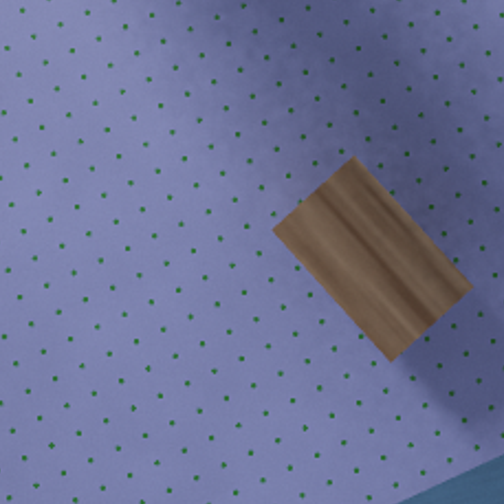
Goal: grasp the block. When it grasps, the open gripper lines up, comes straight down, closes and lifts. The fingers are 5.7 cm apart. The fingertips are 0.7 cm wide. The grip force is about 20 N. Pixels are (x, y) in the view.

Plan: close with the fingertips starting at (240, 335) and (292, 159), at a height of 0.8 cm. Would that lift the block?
No
